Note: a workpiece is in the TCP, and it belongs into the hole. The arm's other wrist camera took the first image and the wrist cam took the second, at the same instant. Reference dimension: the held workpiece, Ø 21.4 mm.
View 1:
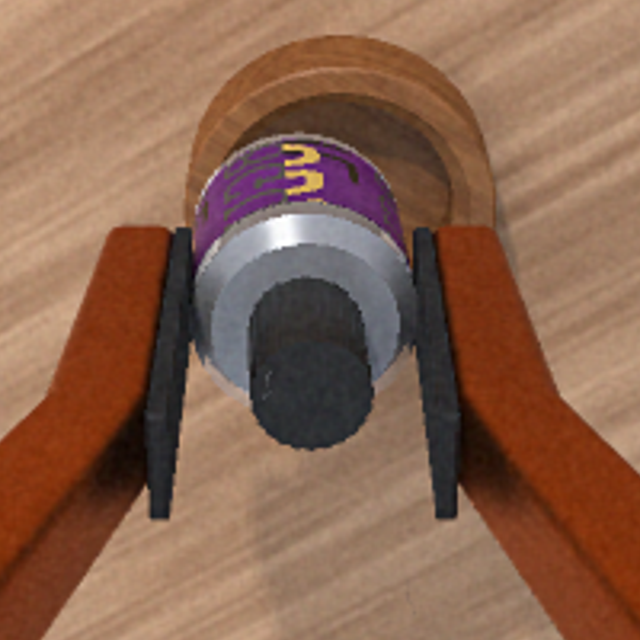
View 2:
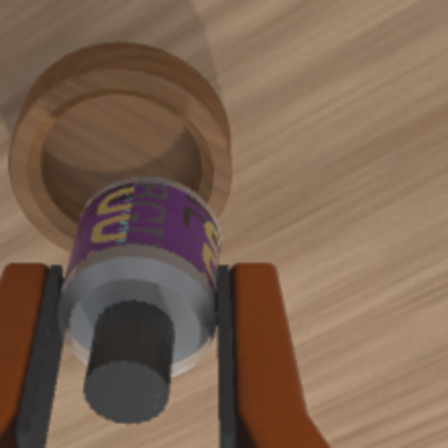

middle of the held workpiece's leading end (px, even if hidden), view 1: [295, 220]
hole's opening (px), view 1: [340, 214]
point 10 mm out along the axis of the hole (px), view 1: [342, 255]
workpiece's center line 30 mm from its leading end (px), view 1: [308, 361]
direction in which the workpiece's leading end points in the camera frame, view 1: [-0.04, -0.32, 0.95]
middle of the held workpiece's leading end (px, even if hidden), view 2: [150, 230]
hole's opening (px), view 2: [120, 175]
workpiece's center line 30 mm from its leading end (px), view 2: [130, 361]
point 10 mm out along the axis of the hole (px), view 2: [116, 208]
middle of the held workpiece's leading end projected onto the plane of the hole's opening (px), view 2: [152, 197]
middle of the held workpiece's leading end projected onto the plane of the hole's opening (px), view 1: [296, 182]
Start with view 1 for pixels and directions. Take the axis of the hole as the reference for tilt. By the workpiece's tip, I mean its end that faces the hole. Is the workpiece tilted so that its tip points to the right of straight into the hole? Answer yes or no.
no
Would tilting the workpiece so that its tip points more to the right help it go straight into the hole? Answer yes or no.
yes
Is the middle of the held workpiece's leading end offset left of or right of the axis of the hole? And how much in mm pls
left, 4.8 mm
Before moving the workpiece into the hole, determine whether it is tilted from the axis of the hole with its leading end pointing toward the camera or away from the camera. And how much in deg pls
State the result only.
away, 1.2 deg
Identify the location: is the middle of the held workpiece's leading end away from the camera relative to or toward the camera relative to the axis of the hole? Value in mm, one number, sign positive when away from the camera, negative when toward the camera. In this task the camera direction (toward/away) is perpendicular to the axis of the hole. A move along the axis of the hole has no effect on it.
-4.1
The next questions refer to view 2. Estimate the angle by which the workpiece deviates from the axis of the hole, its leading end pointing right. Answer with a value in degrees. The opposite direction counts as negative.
2.2
